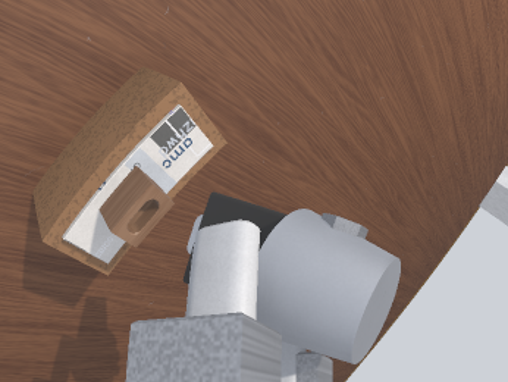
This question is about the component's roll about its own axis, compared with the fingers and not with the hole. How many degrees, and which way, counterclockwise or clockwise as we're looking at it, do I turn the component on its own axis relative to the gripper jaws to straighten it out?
18 degrees clockwise
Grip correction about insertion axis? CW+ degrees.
+18°
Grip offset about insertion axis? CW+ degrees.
-18°
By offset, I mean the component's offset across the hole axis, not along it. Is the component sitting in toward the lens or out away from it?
out
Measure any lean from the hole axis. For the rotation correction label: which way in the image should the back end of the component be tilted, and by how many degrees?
Left, 17°
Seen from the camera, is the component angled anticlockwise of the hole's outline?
Yes
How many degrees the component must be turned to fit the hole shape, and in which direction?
18° clockwise
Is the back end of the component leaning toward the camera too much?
Yes
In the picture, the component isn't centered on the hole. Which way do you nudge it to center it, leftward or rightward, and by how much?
Leftward, 12.4 mm
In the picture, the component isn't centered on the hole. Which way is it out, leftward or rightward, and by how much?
Rightward, 12.4 mm
